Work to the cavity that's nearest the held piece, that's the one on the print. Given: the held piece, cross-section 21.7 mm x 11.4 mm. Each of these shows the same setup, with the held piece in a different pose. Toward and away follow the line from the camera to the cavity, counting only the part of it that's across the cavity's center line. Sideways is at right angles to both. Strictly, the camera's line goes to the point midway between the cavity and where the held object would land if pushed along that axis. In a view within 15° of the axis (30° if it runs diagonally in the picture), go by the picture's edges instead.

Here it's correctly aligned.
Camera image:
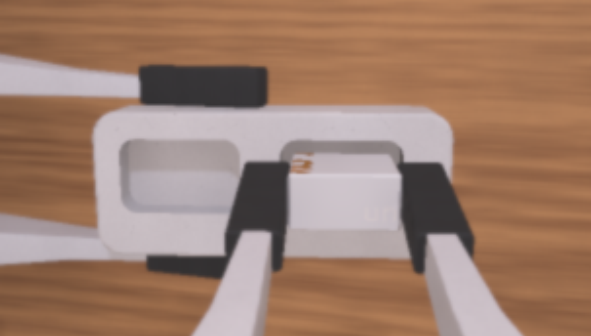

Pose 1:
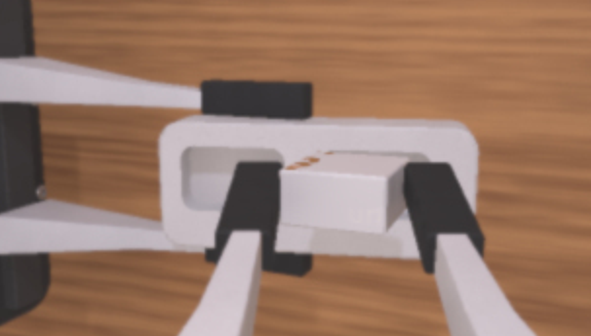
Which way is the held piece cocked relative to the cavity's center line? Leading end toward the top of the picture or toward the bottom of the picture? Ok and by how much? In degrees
0°

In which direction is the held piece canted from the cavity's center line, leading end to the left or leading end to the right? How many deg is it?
11° right

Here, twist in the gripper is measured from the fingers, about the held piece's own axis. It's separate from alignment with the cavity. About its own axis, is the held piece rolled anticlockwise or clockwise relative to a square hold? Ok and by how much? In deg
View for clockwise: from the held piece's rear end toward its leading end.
0°

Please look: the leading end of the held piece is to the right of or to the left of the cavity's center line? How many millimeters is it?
2.2 mm left

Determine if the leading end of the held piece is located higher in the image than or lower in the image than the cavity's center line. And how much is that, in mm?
5.2 mm higher
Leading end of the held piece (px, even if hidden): x=361, y=179
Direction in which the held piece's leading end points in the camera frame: [0.36, -0.17, 0.92]

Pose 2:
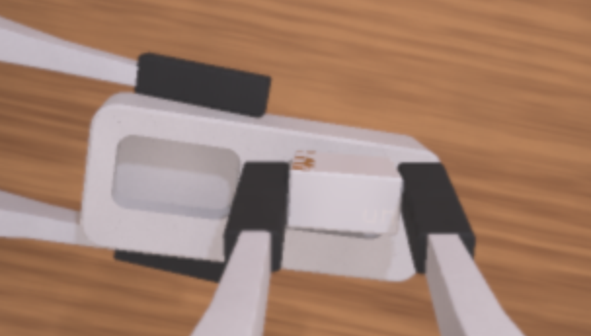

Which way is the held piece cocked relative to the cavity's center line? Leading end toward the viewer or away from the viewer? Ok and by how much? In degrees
9° away

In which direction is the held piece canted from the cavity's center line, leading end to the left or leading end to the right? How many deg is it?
6° right

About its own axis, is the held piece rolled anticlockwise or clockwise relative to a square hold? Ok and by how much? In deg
4° clockwise

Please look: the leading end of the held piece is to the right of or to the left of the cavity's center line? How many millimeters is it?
3.8 mm right

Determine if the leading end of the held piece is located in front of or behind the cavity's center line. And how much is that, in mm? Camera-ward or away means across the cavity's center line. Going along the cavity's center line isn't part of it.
5.2 mm in front
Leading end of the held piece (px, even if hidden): x=340, y=178
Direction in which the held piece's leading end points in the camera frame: [0.05, -0.18, 0.98]

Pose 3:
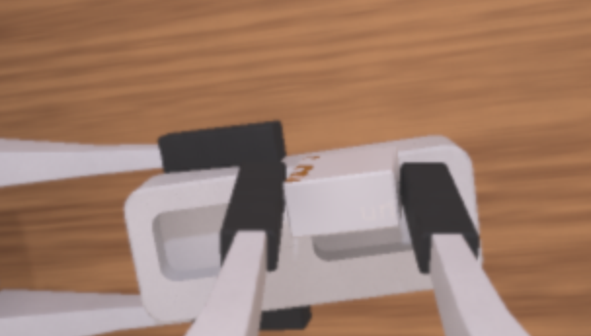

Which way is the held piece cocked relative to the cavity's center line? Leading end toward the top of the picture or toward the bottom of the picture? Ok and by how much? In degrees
3° up

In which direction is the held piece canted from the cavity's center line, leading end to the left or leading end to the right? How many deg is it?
8° right

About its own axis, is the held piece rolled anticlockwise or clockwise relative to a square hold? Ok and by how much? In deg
10° anticlockwise

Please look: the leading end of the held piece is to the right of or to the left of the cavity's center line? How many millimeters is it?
4.2 mm left

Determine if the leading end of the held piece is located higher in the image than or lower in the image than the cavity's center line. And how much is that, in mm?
10.7 mm higher
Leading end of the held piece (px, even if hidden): x=351, y=176
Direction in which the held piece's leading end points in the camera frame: [0.18, -0.22, 0.96]
